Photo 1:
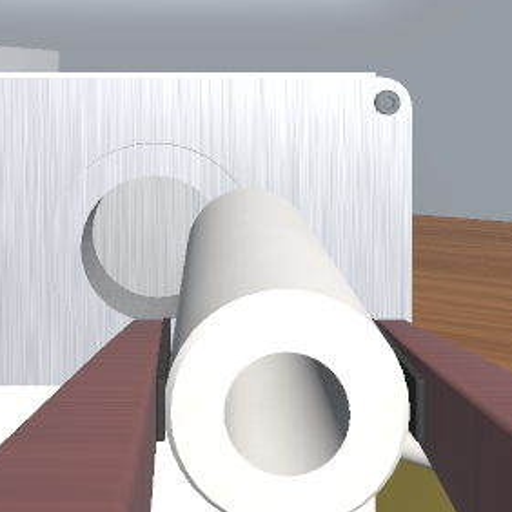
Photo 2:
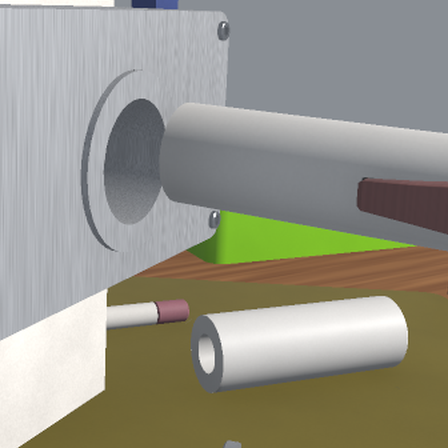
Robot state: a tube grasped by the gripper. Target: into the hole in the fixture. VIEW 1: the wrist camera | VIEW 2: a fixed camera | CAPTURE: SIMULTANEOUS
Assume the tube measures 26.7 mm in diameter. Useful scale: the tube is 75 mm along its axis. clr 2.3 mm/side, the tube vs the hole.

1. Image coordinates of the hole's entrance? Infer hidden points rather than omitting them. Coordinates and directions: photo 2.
[137, 162]

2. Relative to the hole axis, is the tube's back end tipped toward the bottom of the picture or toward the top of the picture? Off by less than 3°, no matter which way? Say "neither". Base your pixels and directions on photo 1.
neither

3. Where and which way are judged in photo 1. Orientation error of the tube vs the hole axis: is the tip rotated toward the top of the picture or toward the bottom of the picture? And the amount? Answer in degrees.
up, 1.1°

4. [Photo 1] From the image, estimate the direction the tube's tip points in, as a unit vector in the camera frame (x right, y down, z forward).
[0.03, -0.02, 1.00]

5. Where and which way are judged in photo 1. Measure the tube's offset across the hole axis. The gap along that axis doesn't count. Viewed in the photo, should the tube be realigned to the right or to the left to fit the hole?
Left

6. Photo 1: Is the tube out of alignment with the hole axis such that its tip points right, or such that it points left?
right

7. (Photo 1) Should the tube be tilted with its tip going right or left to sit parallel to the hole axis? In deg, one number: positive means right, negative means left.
-1.7

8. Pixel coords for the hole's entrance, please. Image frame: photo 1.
[154, 248]

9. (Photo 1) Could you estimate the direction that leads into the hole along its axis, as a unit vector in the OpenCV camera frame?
[0.00, 0.00, 1.00]

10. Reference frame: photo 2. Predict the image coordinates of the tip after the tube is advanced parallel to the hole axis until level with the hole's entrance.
[175, 151]

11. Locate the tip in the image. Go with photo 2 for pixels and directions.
[184, 152]

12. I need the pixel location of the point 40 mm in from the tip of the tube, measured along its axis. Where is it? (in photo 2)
[327, 174]

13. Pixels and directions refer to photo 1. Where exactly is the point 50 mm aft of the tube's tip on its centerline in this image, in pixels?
[268, 334]

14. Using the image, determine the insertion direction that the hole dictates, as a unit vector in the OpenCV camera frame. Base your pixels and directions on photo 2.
[-0.88, -0.13, 0.45]

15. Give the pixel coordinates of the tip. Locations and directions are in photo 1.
[250, 251]

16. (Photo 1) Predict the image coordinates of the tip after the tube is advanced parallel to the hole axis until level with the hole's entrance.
[249, 248]

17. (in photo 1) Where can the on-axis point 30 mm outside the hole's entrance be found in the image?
[145, 285]

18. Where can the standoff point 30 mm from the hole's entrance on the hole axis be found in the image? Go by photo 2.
[249, 176]
